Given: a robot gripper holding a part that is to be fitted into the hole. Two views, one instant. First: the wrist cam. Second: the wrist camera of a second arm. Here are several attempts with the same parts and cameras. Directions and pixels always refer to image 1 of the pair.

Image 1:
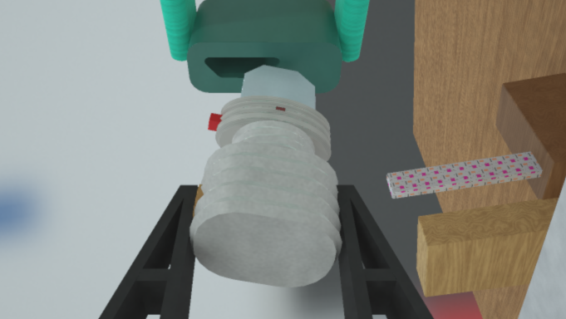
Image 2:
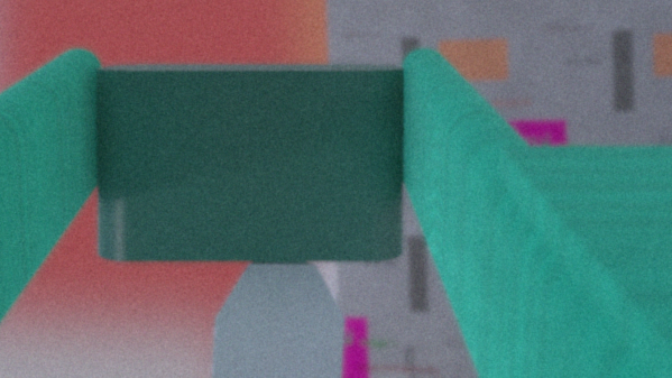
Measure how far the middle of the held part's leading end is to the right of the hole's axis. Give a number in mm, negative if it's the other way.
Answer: 10.9
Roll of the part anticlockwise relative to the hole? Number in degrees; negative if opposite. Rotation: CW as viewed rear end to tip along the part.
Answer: -10
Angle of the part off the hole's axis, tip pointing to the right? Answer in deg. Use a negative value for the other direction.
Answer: 3
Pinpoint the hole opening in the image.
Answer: [242, 67]
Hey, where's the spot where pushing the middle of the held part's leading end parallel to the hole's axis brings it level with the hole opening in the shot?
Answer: [279, 67]
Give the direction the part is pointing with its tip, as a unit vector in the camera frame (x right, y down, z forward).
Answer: [0.06, -0.63, 0.77]
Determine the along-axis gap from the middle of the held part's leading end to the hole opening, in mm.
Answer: 2.4 mm

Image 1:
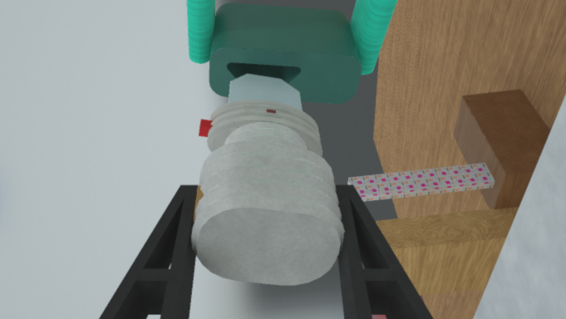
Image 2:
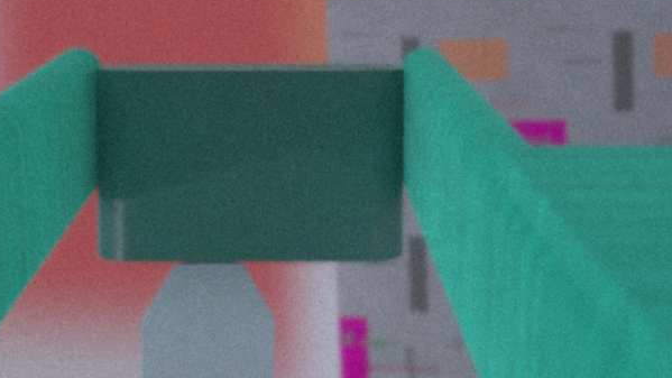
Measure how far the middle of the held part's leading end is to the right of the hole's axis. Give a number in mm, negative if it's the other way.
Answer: 0.0
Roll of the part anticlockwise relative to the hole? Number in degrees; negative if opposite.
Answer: -6
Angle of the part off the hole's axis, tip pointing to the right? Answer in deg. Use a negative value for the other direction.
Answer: 0
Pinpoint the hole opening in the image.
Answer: [263, 74]
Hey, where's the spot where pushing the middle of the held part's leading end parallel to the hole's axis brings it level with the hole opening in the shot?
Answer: [263, 75]
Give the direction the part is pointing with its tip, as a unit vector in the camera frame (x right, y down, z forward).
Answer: [-0.02, -0.58, 0.81]
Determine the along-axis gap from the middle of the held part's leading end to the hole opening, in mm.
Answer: 2.5 mm

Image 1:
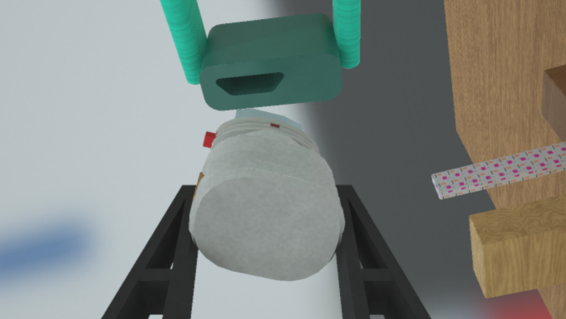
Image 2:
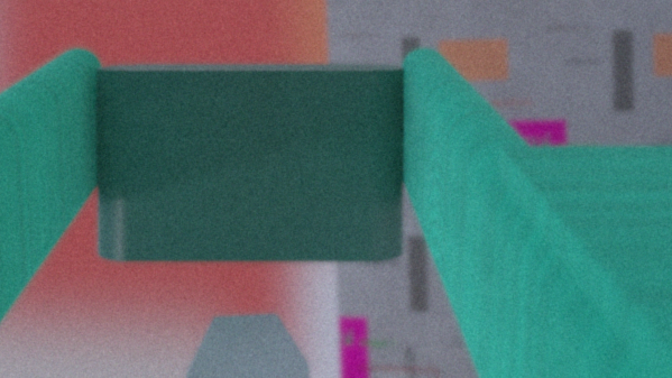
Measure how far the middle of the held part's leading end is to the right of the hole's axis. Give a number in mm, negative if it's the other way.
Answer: 5.5
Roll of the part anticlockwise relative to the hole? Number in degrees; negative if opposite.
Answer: -21
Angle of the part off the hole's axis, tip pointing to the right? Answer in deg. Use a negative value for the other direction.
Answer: 0
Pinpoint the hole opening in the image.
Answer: [250, 84]
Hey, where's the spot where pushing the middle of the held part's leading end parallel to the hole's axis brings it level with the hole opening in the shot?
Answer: [267, 93]
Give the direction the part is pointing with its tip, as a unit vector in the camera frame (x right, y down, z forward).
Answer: [0.00, -0.37, 0.93]
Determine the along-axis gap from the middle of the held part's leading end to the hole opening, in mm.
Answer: 11.8 mm

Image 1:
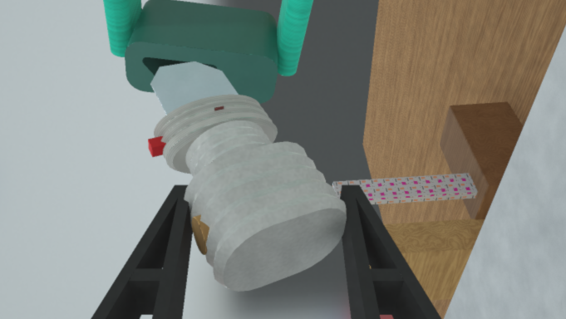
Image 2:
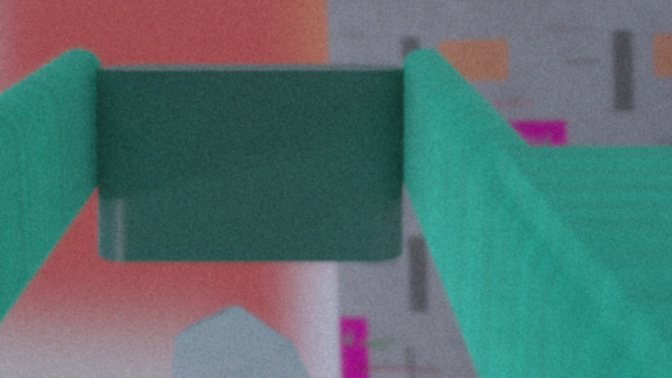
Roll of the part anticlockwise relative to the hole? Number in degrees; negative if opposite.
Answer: 1
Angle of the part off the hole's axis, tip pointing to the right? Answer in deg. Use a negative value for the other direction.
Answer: -26
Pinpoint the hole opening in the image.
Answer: [179, 71]
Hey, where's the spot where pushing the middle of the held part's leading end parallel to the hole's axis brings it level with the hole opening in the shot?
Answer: [181, 51]
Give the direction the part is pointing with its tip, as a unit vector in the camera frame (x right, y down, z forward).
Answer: [-0.45, -0.63, 0.63]
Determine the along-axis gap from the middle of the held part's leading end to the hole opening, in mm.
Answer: 8.6 mm

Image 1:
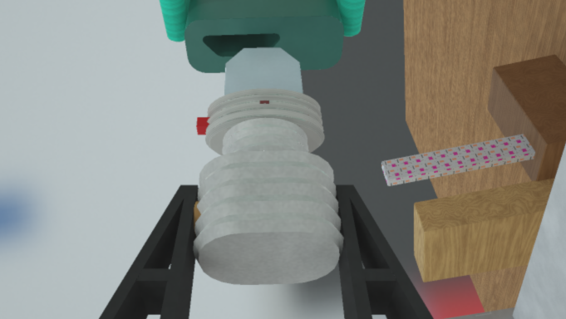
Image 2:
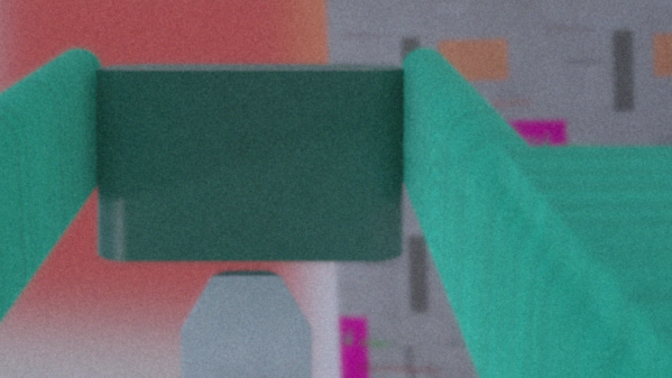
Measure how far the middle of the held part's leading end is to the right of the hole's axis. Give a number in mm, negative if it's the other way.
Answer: 5.7
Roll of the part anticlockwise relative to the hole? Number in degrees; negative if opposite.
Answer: -1
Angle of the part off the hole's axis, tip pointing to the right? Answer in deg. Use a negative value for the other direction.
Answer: 0
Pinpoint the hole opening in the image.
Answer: [241, 45]
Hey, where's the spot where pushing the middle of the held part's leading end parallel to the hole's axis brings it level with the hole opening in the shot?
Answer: [261, 43]
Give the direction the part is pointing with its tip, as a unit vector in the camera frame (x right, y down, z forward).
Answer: [-0.03, -0.74, 0.68]
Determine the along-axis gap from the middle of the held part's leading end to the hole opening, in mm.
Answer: 4.0 mm
